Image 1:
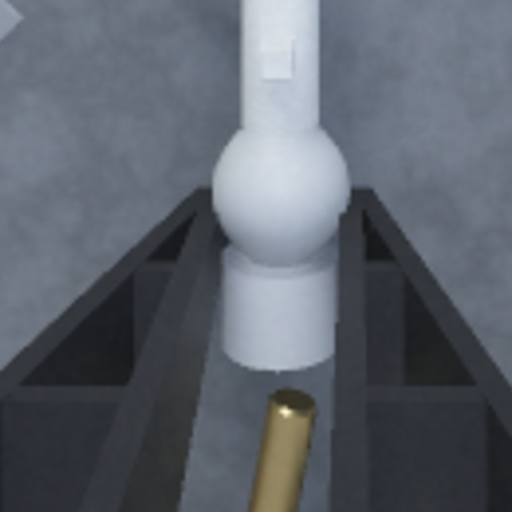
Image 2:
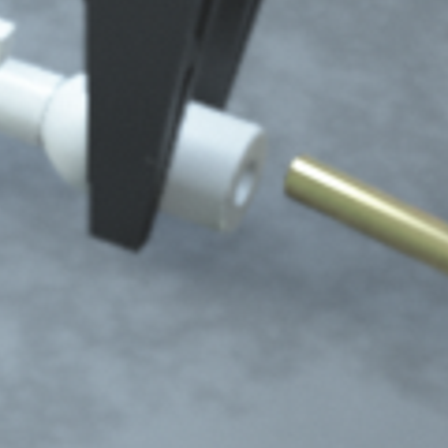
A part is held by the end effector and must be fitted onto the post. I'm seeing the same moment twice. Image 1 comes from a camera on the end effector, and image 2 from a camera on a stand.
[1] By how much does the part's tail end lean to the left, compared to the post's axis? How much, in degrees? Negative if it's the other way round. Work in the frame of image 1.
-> +11
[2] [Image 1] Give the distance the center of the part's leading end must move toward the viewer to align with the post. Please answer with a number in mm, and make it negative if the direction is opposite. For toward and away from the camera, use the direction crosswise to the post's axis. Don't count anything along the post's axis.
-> +2.0
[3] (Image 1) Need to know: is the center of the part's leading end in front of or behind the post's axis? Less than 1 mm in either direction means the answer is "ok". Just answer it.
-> Behind
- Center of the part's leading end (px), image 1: (280, 343)
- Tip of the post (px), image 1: (293, 399)
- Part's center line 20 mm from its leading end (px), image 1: (280, 150)
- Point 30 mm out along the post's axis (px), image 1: (348, 110)
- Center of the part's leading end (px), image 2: (246, 182)
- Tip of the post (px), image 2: (294, 174)
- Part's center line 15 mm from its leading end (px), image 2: (120, 136)
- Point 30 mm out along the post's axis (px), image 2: (66, 63)
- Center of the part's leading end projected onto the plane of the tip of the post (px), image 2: (279, 198)
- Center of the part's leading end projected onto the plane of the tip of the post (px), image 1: (273, 385)
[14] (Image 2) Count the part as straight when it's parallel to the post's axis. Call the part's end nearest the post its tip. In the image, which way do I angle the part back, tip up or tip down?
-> Tip down
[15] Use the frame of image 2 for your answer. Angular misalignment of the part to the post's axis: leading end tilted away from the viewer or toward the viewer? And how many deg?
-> Away, 9°
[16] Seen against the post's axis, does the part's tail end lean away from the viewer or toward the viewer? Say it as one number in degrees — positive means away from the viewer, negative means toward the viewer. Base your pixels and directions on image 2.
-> -9
